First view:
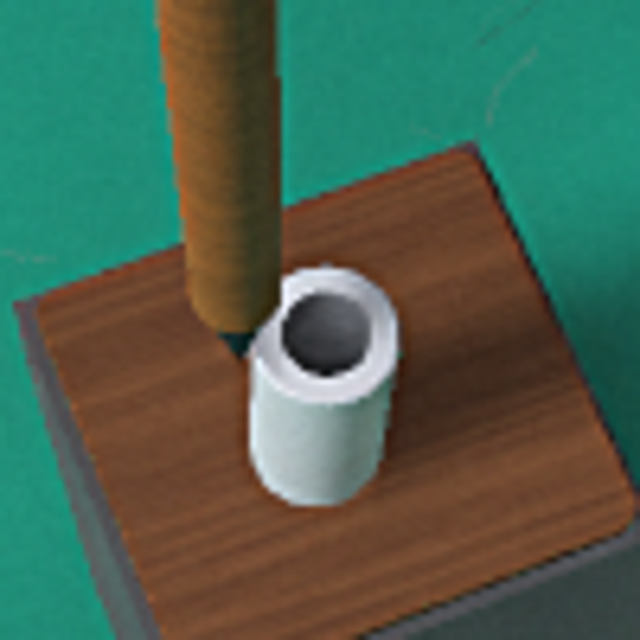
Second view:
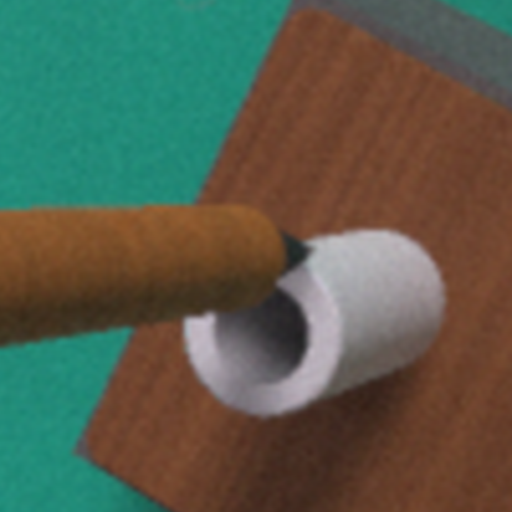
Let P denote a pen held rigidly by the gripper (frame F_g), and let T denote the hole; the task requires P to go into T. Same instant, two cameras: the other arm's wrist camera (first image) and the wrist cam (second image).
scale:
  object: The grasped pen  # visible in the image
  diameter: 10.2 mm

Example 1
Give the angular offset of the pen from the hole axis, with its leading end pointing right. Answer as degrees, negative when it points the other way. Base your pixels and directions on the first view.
1.2

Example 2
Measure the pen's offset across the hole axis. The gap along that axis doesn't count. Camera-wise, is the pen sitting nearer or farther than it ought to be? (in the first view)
nearer

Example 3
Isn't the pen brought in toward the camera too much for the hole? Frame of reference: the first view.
Yes

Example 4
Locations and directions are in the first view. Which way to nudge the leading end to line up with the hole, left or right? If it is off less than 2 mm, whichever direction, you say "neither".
Right

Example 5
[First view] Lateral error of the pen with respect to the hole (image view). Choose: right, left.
Left

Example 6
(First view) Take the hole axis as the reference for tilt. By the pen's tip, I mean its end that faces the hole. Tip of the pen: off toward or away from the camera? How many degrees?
Away, 1.6°

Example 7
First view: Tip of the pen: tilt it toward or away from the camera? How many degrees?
Toward, 1.6°
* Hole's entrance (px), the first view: (326, 333)
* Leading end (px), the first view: (241, 357)
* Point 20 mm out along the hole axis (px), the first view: (332, 269)
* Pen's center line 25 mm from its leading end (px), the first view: (236, 282)
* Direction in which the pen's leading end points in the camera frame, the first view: [-0.08, 0.32, 0.94]
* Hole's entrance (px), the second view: (261, 333)
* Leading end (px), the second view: (310, 250)
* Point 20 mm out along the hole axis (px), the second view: (190, 354)
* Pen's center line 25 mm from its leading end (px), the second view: (225, 258)
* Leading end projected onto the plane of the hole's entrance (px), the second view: (311, 250)
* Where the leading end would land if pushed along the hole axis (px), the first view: (241, 358)

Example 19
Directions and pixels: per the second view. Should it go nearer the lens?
No

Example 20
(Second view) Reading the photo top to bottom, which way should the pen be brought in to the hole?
Toward the bottom

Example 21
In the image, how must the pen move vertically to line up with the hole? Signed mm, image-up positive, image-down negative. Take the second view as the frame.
-7 mm
